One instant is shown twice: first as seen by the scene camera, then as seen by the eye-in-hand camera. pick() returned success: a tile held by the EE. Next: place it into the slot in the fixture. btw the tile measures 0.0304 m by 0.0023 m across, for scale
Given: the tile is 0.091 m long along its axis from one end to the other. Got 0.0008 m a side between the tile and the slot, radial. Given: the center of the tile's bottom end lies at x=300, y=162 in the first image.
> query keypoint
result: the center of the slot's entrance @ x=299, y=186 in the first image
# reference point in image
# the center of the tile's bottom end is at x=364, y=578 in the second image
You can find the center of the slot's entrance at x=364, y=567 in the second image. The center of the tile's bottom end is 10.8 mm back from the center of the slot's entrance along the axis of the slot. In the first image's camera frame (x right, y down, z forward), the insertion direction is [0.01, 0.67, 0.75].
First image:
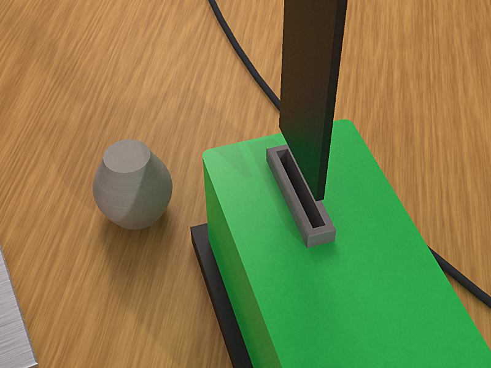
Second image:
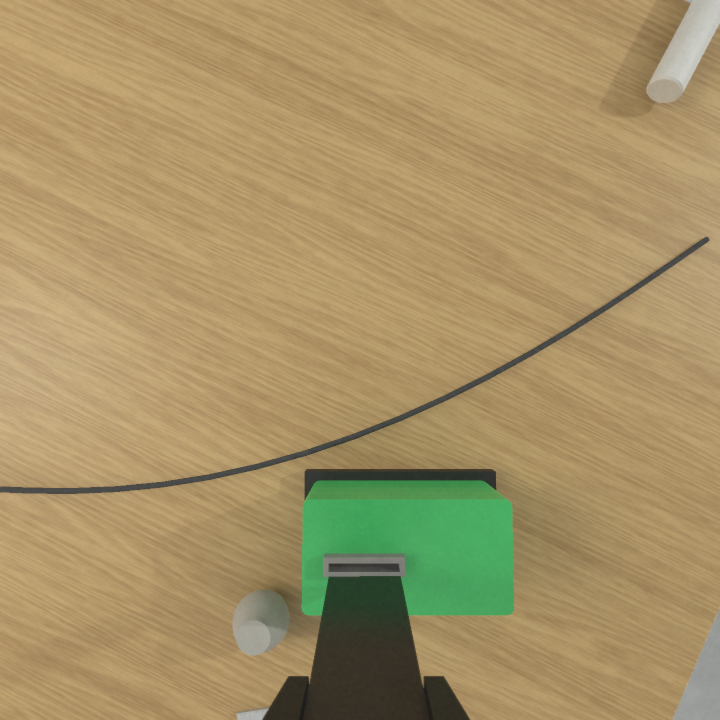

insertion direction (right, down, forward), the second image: [0.00, 0.06, 1.00]
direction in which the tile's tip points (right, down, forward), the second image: [-0.01, 0.06, 1.00]
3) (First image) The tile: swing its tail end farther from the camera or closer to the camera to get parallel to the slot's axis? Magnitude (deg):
0 degrees
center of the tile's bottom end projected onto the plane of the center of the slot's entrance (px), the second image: x=364, y=568
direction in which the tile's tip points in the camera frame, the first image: [0.01, 0.66, 0.75]
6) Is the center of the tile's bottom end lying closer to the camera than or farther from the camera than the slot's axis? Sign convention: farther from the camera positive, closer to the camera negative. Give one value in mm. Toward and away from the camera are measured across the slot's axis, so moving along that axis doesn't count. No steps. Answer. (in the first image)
-0.4
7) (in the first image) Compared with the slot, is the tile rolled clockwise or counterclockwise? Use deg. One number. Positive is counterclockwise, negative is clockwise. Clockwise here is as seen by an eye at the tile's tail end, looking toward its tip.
0
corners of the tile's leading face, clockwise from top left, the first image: x=278, y=127, x=286, y=126, x=323, y=200, x=315, y=202
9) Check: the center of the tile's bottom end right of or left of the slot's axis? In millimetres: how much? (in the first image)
left, 0.3 mm
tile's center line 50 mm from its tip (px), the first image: x=311, y=13
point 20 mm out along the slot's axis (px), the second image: x=364, y=587
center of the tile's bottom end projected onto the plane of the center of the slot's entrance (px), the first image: x=298, y=187
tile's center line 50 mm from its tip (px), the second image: x=365, y=645
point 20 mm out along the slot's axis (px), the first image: x=303, y=137
